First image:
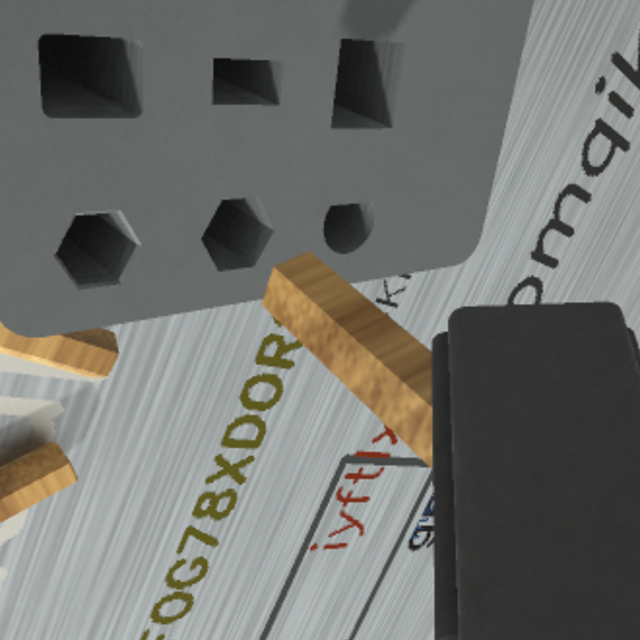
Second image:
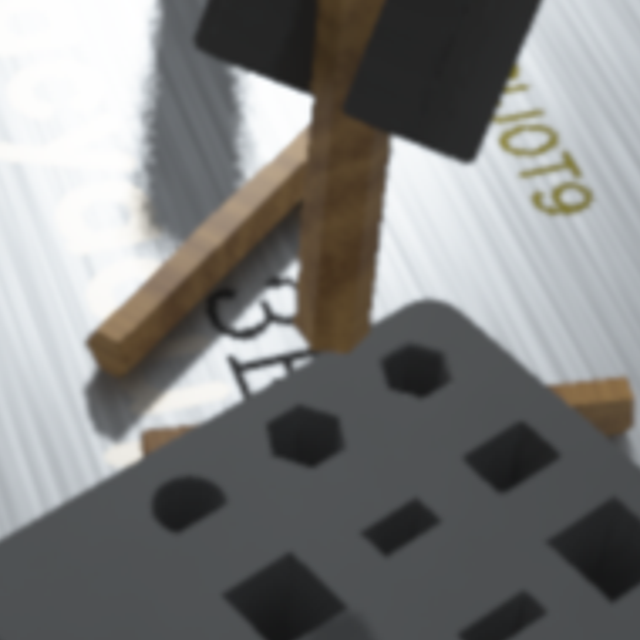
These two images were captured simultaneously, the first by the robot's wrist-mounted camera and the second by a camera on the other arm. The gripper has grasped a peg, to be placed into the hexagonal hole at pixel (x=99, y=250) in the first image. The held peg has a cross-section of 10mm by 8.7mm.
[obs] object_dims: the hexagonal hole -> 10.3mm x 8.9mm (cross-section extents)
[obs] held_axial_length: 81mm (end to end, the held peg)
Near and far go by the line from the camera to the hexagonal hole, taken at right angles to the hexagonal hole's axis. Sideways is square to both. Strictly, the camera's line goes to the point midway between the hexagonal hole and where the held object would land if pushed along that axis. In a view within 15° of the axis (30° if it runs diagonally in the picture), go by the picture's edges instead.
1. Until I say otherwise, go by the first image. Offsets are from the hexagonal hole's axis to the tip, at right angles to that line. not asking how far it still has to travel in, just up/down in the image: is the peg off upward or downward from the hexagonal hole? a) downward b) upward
b

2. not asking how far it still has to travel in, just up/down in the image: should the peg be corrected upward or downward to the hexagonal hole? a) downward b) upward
a

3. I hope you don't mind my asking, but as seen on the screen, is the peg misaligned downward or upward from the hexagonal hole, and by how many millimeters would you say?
Upward, 10 mm

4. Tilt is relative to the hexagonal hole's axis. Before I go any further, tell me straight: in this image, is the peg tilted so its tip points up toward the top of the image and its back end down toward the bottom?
Yes

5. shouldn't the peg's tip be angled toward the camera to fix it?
yes

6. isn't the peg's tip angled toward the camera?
no

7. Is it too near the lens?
No

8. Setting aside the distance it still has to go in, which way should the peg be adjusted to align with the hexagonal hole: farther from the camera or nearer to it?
Nearer

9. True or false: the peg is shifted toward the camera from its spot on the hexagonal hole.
False

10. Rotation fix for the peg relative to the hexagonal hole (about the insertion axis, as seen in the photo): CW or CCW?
CW
